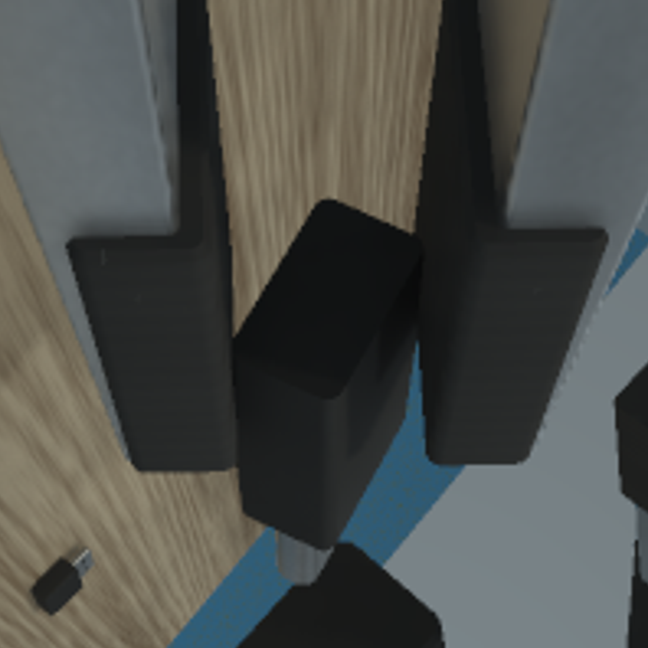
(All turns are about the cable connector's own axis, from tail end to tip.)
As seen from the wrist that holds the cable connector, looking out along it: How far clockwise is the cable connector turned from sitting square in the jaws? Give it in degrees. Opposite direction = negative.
29.3
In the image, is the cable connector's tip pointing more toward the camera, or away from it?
away
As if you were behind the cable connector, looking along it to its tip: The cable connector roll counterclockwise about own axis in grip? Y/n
no
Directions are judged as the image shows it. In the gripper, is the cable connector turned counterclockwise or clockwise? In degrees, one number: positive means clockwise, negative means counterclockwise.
29.3
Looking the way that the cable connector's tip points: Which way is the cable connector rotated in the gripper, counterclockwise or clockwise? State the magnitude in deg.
29.3° clockwise
